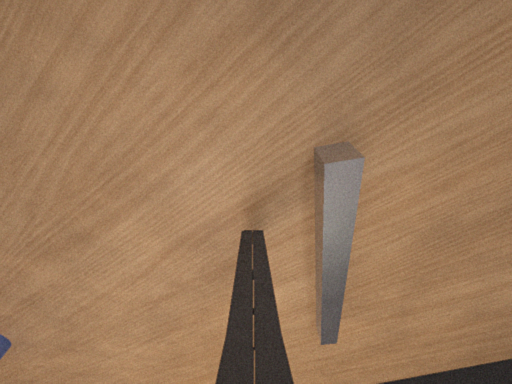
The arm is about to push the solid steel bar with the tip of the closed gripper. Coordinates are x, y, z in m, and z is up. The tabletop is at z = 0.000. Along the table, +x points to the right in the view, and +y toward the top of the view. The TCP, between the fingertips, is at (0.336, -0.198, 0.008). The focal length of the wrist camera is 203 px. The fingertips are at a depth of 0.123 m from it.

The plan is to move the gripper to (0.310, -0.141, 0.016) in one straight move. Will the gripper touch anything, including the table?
No.
